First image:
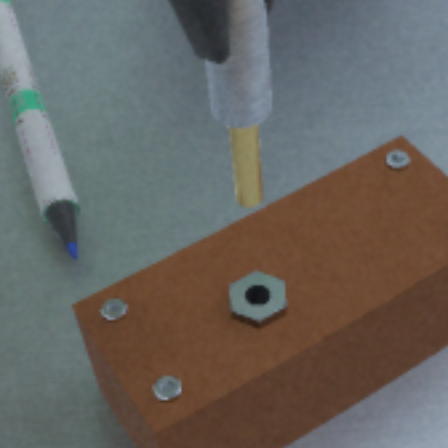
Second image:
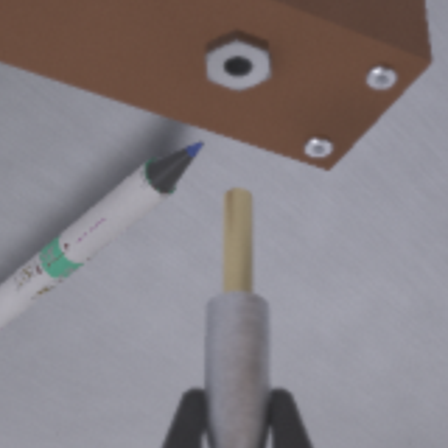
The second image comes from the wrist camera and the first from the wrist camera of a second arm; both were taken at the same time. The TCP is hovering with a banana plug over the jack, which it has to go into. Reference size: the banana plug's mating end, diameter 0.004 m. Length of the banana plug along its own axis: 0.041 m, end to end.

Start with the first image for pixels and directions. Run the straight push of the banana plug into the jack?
Yes. It's lined up and straight, so guide it straight in.
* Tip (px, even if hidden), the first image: [249, 200]
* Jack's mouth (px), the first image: [257, 295]
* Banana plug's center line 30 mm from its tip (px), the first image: [235, 35]
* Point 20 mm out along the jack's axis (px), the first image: [251, 213]
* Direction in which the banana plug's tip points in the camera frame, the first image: [0.11, 0.72, 0.69]
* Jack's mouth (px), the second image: [238, 66]
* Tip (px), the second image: [237, 193]
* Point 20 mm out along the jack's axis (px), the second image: [237, 175]
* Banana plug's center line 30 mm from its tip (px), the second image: [237, 393]
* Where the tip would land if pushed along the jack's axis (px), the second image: [238, 66]
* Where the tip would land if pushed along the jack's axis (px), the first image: [257, 295]
